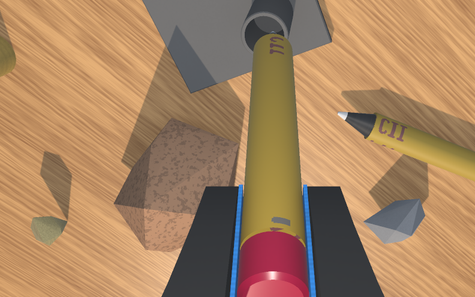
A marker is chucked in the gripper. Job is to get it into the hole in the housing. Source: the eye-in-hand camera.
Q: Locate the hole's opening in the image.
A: (264, 36)

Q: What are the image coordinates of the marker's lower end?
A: (272, 33)

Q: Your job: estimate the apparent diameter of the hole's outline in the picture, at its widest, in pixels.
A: 40 px

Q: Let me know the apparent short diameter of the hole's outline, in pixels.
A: 39 px

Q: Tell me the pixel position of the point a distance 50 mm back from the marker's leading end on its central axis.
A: (272, 102)

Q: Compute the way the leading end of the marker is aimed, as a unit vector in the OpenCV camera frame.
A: [0.00, -0.62, 0.79]

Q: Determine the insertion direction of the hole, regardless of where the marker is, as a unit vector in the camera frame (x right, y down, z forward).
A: [0.09, -0.55, 0.83]

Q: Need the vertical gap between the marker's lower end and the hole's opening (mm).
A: 6.9 mm

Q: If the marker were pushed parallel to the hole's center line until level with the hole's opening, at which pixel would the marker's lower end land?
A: (274, 27)

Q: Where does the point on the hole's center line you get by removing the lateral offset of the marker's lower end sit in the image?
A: (262, 42)

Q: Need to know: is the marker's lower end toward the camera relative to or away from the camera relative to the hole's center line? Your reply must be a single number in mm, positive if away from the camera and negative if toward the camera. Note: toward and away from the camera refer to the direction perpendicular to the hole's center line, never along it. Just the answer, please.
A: -4.5

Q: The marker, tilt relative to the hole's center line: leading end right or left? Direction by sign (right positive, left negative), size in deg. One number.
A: -7

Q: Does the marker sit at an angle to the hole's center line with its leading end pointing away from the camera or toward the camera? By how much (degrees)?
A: toward, 3 degrees

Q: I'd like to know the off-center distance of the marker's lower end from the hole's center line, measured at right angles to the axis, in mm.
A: 5.2 mm
